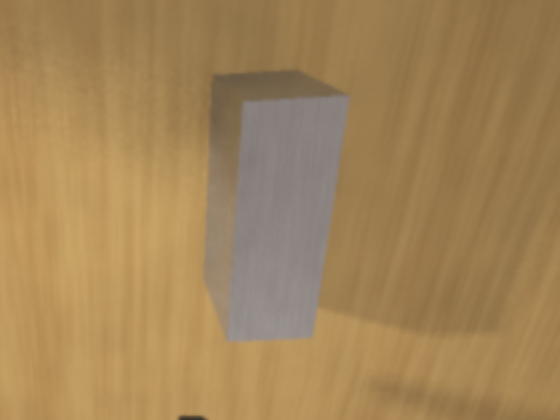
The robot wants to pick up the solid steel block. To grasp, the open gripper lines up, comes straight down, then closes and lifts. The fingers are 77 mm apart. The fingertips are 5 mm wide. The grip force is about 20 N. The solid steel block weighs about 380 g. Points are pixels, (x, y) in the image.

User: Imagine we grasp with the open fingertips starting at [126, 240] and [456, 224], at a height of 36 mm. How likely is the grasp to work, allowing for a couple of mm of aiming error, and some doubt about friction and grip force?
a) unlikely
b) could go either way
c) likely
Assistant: a
